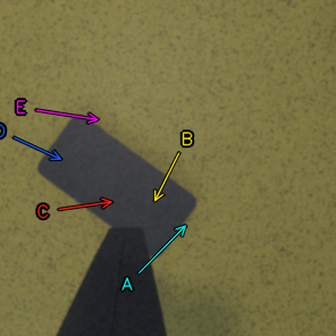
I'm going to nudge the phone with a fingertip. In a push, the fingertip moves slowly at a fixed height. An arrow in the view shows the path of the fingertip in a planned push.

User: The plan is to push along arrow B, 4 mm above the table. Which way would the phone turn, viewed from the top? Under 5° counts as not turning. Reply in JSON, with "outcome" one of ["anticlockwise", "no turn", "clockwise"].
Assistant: {"outcome": "clockwise"}
